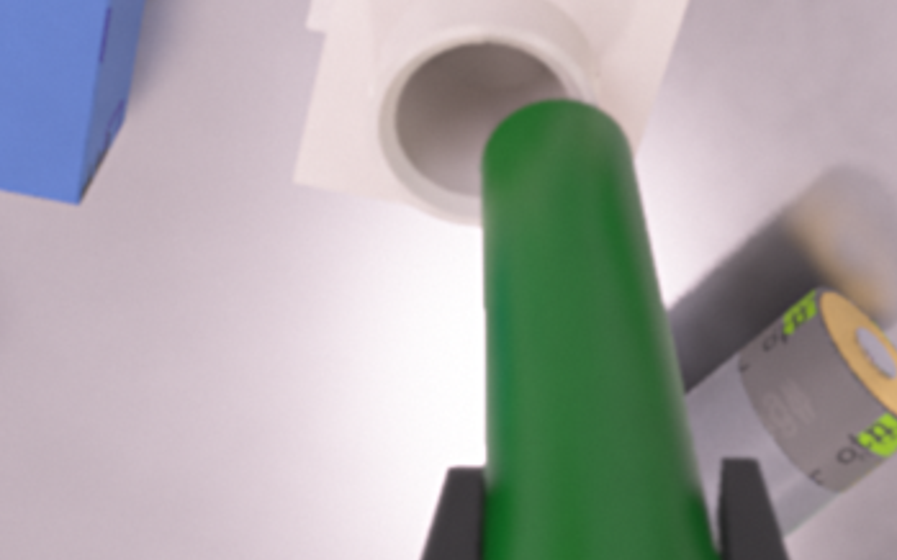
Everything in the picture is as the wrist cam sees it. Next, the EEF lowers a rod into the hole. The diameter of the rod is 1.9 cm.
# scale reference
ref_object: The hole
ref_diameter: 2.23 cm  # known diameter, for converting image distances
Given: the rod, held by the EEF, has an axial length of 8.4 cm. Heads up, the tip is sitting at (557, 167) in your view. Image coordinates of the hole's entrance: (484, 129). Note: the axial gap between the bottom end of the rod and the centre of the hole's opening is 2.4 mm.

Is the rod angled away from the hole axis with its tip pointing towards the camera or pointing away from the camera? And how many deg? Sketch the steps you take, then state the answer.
Tip at (557, 167)
50 mm back along its center line: (587, 442)
If it were straight, that would be at (561, 459)
The difference has a component of 16.7 px towards the camera
At about 8.67 px/mm, that's 16.7 / 8.67 = 1.9 mm
Its tail end leans asin(1.9 / 50) = 2° that way, so its tip points away from the camera
Answer: Away, 2°

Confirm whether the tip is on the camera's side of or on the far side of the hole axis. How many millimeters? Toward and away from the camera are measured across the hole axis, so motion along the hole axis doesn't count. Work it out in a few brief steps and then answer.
Tip at (557, 167), hole at (484, 129)
Gap along the axis ≈ 2.4 mm
Pushed straight in, it lands at (557, 157)
Its miss has a component of 26.7 px away from the camera
Scale that way ≈ 7.01 px/mm
Offset = 26.7 / 7.01 = 3.8 mm
Answer: Far side, 3.8 mm

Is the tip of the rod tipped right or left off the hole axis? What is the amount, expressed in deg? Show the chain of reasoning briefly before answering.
Tip at (557, 167)
50 mm back along its center line: (587, 442)
If it were straight, that would be at (561, 459)
The difference has a component of 25.2 px right
At about 11.0 px/mm, that's 25.2 / 11.0 = 2.3 mm
Its tail end leans asin(2.3 / 50) = 3° that way, so its tip points left
Answer: Left, 3°
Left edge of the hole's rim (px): (393, 127)
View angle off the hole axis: 30°
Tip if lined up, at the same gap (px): (483, 139)
